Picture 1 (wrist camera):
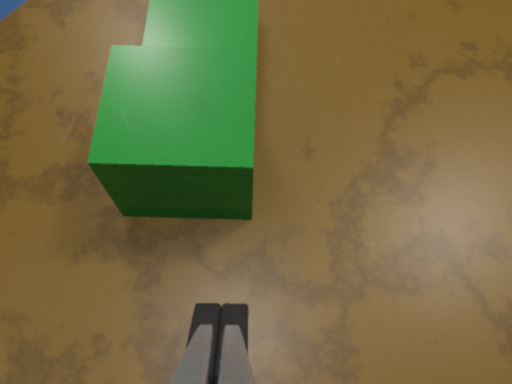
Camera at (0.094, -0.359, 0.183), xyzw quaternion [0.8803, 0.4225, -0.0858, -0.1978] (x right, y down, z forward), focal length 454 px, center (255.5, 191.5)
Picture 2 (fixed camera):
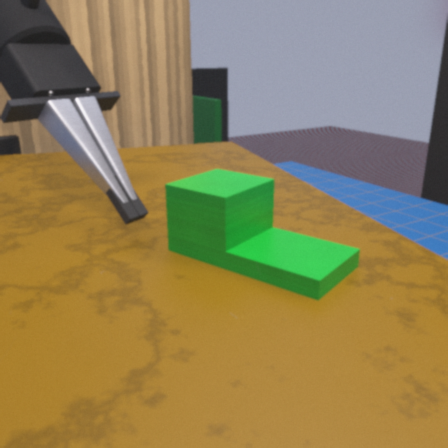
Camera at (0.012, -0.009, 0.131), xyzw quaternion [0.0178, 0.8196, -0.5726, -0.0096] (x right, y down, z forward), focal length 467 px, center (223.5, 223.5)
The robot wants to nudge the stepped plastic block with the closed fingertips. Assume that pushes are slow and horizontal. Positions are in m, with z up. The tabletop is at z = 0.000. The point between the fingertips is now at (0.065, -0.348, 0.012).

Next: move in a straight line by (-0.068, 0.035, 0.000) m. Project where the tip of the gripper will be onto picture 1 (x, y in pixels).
(192, 138)

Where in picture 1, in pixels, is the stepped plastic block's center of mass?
(190, 114)

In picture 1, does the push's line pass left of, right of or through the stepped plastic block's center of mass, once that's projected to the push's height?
Through it

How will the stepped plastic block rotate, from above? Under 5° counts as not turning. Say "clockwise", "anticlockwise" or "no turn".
no turn

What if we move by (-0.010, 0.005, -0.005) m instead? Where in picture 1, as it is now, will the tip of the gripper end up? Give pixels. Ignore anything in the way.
(217, 288)

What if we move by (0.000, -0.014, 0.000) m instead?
(190, 338)

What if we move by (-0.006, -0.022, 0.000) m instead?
(162, 338)
